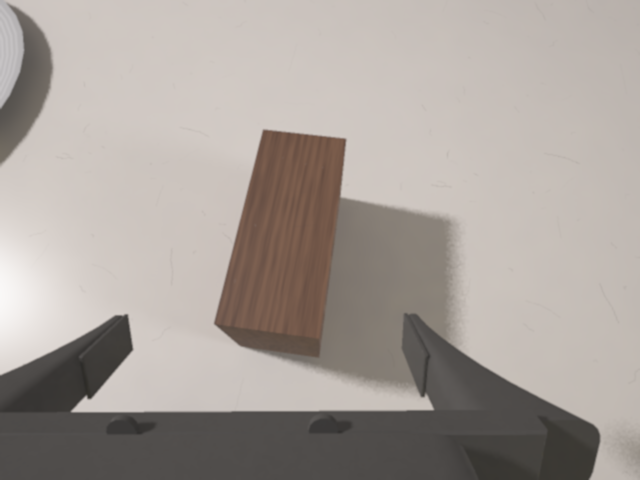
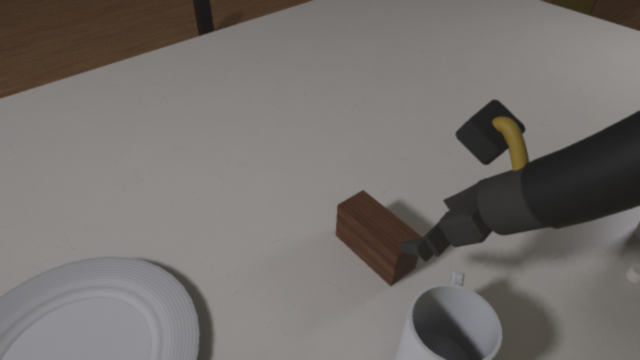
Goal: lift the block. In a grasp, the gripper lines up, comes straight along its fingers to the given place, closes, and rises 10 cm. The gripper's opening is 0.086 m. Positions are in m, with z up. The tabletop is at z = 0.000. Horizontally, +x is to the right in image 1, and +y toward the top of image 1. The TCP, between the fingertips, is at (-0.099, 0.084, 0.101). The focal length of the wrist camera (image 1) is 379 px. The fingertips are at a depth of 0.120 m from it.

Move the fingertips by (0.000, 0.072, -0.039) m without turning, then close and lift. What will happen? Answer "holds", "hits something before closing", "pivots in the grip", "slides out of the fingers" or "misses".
holds

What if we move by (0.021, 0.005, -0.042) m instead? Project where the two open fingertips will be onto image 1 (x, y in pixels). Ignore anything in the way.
(227, 339) and (430, 338)

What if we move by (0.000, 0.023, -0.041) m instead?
(183, 296) and (379, 296)

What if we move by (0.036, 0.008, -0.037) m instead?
(262, 329) and (468, 328)

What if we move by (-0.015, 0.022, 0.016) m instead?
(71, 249) and (356, 248)

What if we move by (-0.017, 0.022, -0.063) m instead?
(163, 312) and (338, 311)

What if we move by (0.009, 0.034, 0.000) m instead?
(177, 235) and (420, 235)

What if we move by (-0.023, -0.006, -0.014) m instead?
(81, 357) and (330, 356)
